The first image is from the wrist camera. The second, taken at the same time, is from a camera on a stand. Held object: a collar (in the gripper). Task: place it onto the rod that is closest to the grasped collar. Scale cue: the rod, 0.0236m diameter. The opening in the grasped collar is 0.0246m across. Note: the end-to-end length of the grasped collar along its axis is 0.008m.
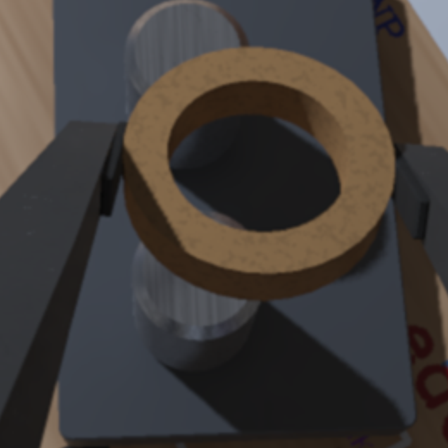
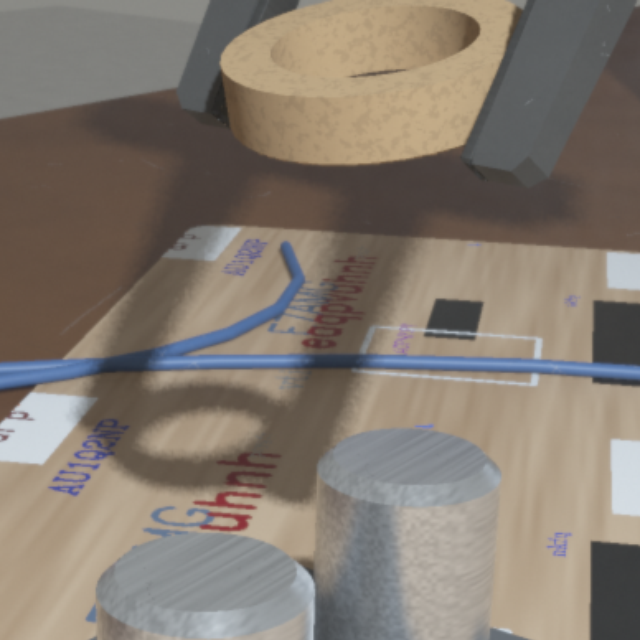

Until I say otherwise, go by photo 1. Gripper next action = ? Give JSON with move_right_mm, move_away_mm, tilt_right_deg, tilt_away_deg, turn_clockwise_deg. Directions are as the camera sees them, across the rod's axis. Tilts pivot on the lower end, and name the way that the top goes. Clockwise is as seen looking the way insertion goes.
{"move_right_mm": -5.7, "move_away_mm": -1.9, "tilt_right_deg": 2, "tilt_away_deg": -13, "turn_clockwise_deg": 0}
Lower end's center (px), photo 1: (253, 185)
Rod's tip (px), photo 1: (199, 271)
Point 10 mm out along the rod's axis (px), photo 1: (201, 255)
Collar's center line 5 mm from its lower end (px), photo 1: (256, 165)
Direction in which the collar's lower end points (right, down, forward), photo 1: [-0.01, 0.53, 0.85]
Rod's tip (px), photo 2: (409, 455)
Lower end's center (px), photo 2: (382, 105)
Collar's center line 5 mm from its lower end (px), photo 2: (377, 65)
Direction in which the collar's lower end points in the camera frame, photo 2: [0.13, 0.84, 0.53]
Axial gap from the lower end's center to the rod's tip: 43.6 mm
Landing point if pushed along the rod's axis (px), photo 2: (368, 445)
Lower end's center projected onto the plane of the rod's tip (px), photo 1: (233, 267)
